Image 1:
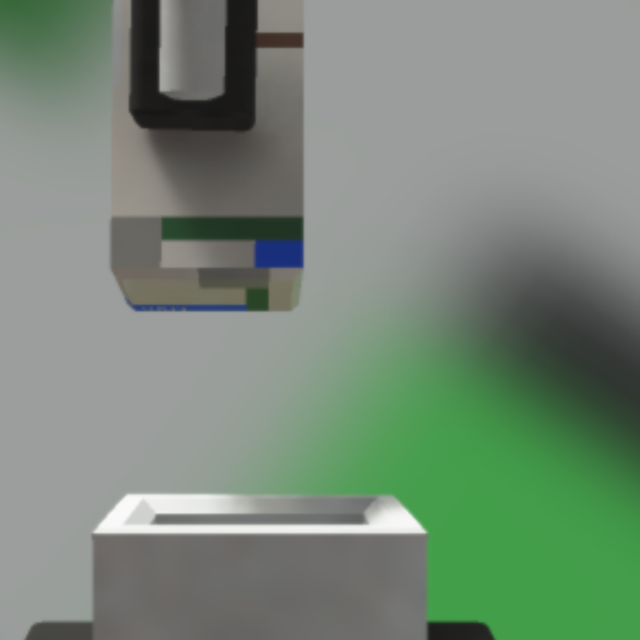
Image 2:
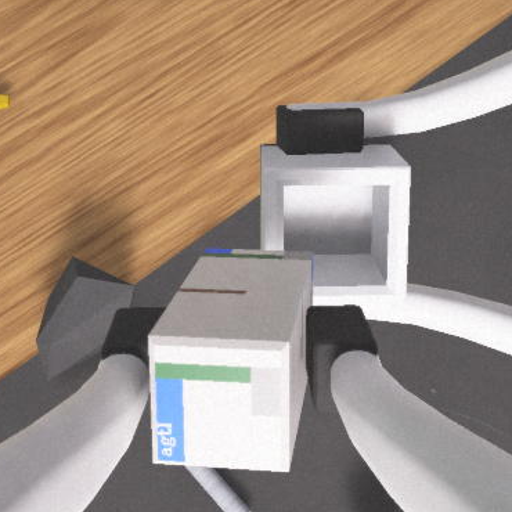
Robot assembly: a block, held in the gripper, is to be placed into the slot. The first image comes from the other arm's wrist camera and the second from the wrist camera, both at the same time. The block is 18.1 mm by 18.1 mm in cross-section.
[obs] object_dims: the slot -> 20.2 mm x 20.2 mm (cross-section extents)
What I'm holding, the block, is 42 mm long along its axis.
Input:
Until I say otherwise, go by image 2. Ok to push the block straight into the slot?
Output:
No. Tilt the block's tail end 9° right and 2° farther from the camera, pivoting on its tip. Shift the block 15.9 mm right and 1.3 mm closer to the camera. Then slide it straight in.
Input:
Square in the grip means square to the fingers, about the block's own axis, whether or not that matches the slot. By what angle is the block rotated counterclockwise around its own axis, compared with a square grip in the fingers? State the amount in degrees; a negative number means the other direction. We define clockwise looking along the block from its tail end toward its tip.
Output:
0
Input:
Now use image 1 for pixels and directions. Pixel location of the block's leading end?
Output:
(210, 296)
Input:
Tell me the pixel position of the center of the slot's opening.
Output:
(259, 510)
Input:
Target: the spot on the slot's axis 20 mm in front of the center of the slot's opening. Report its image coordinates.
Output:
(259, 289)
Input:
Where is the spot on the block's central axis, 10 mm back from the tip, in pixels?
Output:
(210, 198)
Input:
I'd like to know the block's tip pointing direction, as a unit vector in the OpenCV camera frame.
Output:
[0.00, 1.00, -0.07]
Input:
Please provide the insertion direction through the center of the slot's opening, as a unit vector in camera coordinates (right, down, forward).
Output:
[0.00, 1.00, 0.09]
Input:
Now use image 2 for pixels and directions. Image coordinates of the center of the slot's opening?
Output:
(336, 238)
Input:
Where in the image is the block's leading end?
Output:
(260, 299)
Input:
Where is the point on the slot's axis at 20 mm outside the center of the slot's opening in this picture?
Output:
(349, 270)
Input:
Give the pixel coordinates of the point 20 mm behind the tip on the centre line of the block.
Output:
(243, 343)
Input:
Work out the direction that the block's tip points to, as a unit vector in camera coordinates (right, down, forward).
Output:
[0.14, -0.25, 0.96]
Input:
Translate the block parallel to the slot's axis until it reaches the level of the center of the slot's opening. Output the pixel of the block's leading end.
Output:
(257, 264)
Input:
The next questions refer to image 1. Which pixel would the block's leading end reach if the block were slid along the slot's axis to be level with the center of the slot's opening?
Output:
(210, 493)
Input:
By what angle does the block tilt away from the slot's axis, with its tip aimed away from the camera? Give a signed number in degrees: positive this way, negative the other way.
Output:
-9
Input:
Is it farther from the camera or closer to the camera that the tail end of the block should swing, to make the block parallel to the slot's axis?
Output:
closer
